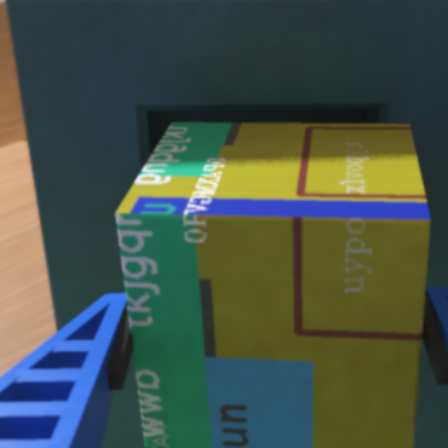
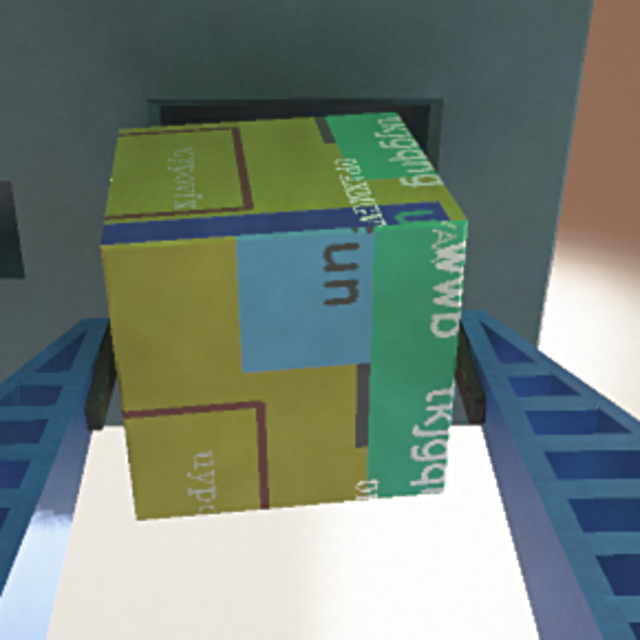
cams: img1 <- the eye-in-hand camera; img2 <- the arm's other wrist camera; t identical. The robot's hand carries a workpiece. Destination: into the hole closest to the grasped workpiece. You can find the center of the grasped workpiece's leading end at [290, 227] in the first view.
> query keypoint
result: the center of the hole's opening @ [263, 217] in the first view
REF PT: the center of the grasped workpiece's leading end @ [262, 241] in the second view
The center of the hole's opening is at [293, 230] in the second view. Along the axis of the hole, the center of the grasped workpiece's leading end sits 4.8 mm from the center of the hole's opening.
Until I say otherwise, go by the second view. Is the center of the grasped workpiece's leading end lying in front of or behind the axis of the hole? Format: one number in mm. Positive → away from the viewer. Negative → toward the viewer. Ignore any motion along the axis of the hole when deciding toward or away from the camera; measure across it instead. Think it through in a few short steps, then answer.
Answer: The second view: leading end at [262, 241], hole at [293, 230]
The first view: leading end at [290, 227], hole at [263, 217]
Let g be the gap along the axis, d the offset away from the second view's camera, and s the offset to the right in the second view
s ≈ -6.2 mm
In the second view it looks 1.8 mm out along the axis: 0.46 g + 0.89 d + 0.03 s = 1.8
In the first view it looks 2.3 mm out along the axis: 0.46 g - 0.89 d + 0.03 s = 2.3
Solving: g = 4.9 mm, d = -0.3 mm
So: -0.3
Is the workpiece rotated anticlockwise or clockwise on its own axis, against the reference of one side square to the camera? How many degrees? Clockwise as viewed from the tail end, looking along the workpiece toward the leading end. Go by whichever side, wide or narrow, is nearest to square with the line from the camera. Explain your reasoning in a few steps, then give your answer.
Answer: Across its leading end, its midline runs from [135, 250] to [388, 232]
Square to the camera, that would run from [138, 265] to [387, 217]
So it's rolled about 8° clockwise
So: 8° clockwise
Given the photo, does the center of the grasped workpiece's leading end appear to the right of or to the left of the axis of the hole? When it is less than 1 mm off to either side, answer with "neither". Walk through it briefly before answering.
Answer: Leading end at [262, 241], hole at [293, 230]
Gap along the axis ≈ 4.8 mm
Pushed straight in, it lands at [263, 229]
Its miss has a component of 30.9 px to the left
Scale that way ≈ 5.01 px/mm
Offset = 30.9 / 5.01 = 6.2 mm
So: Left
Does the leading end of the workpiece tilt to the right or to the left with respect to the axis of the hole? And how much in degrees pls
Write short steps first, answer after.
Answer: Leading end at [262, 241]
30 mm back along its center line: [279, 328]
If it were straight, that would be at [261, 328]
The difference has a component of 18.0 px to the right
At about 6.12 px/mm, that's 18.0 / 6.12 = 2.9 mm
Its tail end leans asin(2.9 / 30) = 6° that way, so its leading end points to the left
So: 6° left
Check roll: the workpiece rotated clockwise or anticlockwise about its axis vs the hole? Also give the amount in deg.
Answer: 1° anticlockwise
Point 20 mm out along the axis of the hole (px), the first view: [262, 261]
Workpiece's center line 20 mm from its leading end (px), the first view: [283, 273]
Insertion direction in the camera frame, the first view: [0.01, -0.43, 0.90]
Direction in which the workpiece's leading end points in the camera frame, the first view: [0.11, -0.43, 0.90]
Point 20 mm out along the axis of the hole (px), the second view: [296, 282]
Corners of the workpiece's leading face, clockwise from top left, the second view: [122, 130], [392, 114], [384, 336], [147, 355]
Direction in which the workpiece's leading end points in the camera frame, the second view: [-0.08, -0.43, 0.90]
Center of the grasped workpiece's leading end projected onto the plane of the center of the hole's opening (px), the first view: [289, 217]
